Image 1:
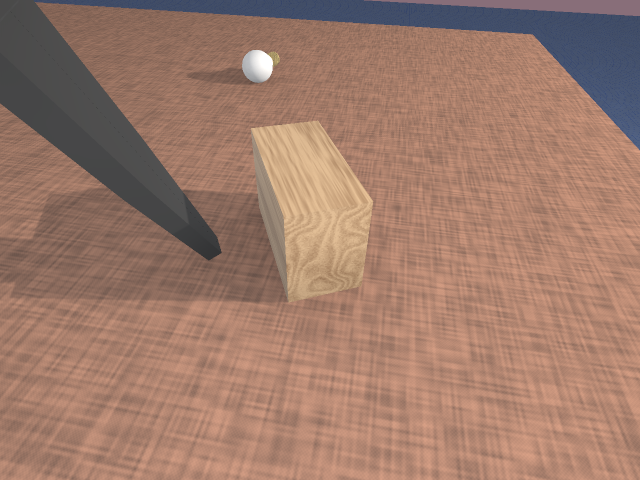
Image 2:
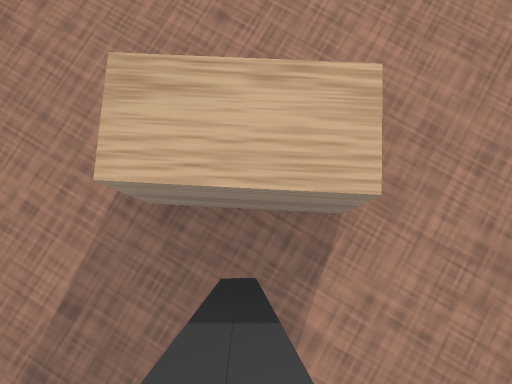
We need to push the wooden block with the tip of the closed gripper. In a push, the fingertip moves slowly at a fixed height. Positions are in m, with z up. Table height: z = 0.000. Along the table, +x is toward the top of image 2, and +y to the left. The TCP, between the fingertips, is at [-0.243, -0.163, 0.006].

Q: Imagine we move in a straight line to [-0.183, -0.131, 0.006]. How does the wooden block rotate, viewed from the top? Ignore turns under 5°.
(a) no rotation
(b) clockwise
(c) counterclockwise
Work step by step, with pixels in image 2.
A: The push goes from [239, 285] to [160, 132].
In image 2, it goes mostly up.
The center of mass is at [244, 145]. Projected to the push's height, it's at [247, 159].
The push's line passes left of the center of mass.
Pushing up, left of the center of mass, turns it clockwise.
Answer: b

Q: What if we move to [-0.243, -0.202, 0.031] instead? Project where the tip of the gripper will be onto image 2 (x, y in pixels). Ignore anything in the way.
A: [357, 292]
